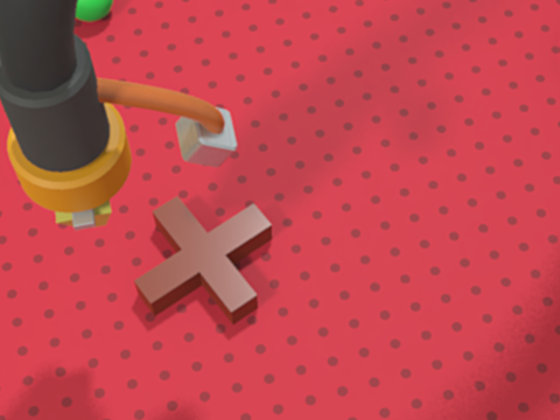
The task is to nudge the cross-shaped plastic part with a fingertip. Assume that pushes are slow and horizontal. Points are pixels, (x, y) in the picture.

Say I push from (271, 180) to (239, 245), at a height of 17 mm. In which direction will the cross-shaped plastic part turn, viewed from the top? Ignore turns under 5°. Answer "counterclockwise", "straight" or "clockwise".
clockwise
